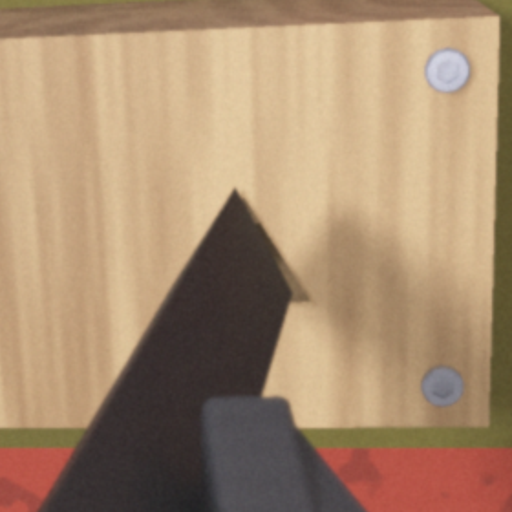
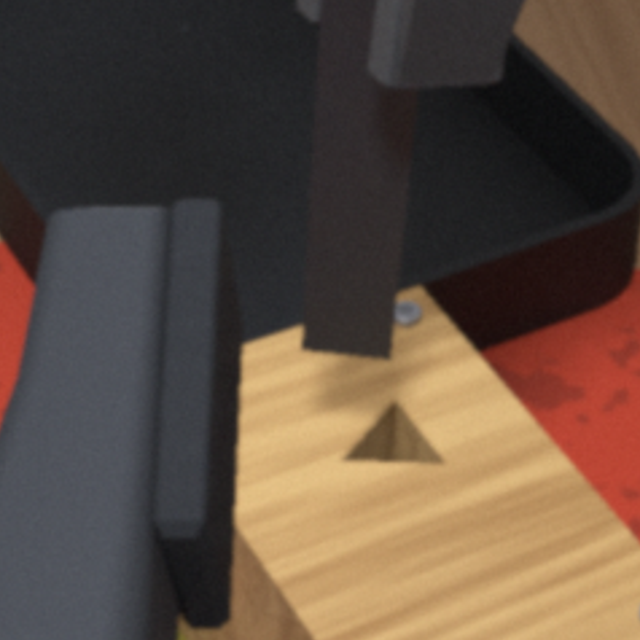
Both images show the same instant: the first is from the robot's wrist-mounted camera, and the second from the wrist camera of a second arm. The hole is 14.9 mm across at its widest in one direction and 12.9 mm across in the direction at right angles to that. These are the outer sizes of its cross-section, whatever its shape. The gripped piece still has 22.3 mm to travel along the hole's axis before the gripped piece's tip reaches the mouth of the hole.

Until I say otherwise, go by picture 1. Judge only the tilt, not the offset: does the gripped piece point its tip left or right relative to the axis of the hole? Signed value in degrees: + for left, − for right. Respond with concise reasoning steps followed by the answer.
Tip at [233, 253]
50 mm back along its center line: [132, 463]
If it were straight, that would be at [193, 464]
The difference has a component of 61.8 px left
At about 15.67 px/mm, that's 61.8 / 15.67 = 3.9 mm
Its rear end leans asin(3.9 / 50) = 4° that way, so its tip points right
Answer: -4
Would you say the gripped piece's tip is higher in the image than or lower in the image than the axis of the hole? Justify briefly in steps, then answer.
Tip at [233, 253], hole at [246, 269]
Gap along the axis ≈ 22.3 mm
Pushed straight in, it lands at [243, 201]
Its miss has a component of 67.0 px up in the image
Scale that way ≈ 8.33 px/mm
Offset = 67.0 / 8.33 = 8.0 mm
Answer: Higher
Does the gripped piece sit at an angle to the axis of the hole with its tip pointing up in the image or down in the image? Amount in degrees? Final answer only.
0°
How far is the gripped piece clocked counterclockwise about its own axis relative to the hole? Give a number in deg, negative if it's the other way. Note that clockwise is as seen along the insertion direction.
-4
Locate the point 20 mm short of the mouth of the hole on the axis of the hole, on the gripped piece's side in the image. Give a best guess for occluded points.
[237, 323]
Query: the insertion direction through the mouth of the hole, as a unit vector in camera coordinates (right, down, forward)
[0.13, -0.30, 0.94]
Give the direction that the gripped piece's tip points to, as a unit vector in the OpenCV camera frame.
[0.21, -0.30, 0.93]
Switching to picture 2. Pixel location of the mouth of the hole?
[394, 439]
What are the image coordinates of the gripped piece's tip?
[348, 340]
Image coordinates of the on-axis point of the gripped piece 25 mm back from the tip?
[359, 203]
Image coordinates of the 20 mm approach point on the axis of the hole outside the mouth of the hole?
[399, 334]
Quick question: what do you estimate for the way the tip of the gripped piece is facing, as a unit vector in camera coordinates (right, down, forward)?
[-0.09, 0.66, 0.74]
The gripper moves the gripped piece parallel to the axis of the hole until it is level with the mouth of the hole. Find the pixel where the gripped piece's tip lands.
[345, 457]
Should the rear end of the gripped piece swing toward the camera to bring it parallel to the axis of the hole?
No
